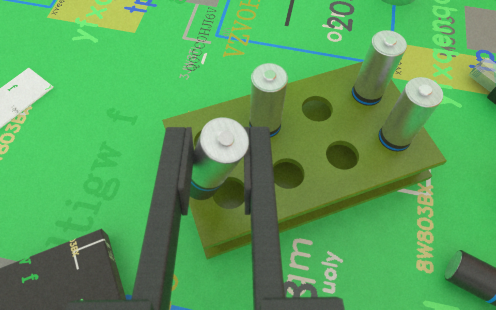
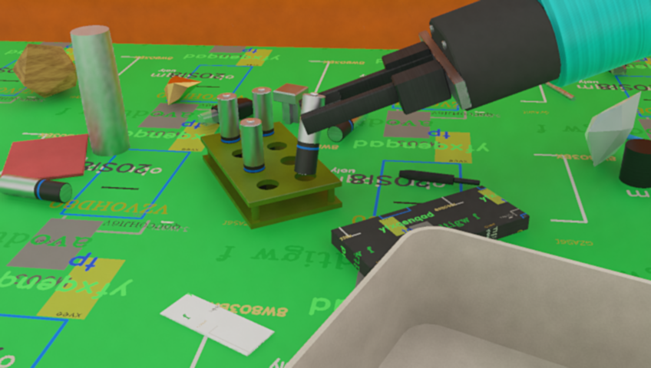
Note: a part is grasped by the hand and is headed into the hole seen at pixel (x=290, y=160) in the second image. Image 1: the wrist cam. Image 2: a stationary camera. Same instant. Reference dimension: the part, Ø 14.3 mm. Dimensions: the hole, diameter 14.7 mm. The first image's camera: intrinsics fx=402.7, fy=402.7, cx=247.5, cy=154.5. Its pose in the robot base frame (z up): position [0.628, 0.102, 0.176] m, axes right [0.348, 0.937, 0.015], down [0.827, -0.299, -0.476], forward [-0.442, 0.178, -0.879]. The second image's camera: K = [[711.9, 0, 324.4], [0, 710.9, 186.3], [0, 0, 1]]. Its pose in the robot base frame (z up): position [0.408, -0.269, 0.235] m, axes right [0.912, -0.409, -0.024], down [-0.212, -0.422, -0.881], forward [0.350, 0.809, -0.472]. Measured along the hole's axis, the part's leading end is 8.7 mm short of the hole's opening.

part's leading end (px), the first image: (200, 182)
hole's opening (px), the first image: (287, 173)
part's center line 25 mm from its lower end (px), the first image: (210, 164)
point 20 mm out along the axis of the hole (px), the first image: (292, 150)
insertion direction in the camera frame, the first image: [-0.01, 0.48, 0.88]
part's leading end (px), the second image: (305, 172)
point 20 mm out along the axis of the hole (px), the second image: (289, 134)
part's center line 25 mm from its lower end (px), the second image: (309, 134)
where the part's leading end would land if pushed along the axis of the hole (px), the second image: (305, 184)
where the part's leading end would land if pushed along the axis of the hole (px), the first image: (202, 191)
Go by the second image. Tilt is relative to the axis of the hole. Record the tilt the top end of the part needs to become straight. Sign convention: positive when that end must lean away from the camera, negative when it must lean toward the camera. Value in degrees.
-14°
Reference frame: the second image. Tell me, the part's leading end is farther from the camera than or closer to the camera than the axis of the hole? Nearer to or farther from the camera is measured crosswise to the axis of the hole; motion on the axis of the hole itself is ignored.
closer
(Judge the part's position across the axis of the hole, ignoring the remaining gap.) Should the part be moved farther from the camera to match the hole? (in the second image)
Yes
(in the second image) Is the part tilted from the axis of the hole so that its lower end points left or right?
left
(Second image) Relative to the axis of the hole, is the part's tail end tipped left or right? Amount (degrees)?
9 degrees right
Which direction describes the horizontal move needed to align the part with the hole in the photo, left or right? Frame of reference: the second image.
Left
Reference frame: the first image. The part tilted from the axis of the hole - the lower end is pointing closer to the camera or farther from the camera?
farther
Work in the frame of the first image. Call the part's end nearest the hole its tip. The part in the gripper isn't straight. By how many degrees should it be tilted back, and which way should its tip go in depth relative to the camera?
9°, tip toward the camera
